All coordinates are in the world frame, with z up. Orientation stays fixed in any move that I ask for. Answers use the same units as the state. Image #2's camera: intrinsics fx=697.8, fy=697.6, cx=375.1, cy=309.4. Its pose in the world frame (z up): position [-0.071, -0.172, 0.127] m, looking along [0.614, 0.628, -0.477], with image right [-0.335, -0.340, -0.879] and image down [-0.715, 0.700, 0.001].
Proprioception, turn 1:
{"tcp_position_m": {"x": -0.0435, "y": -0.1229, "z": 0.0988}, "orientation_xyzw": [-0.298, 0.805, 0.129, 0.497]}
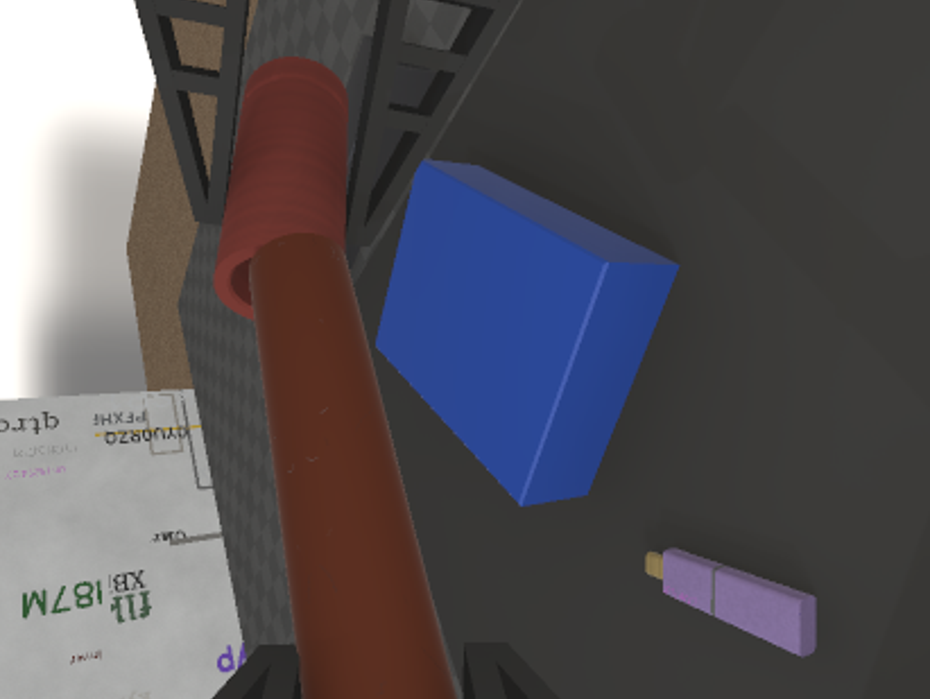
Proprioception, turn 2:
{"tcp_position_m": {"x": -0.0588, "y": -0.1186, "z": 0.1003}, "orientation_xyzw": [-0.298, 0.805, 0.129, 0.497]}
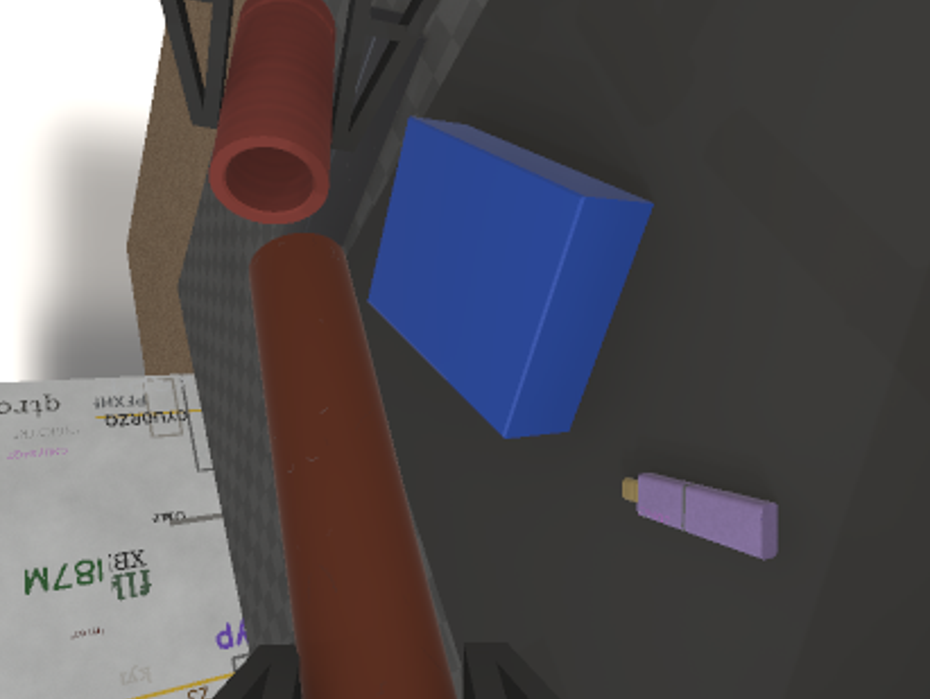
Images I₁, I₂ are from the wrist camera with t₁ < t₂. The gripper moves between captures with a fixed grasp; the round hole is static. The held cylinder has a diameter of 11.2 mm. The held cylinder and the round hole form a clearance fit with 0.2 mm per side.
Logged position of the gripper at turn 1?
{"x": -0.0435, "y": -0.1229, "z": 0.0988}
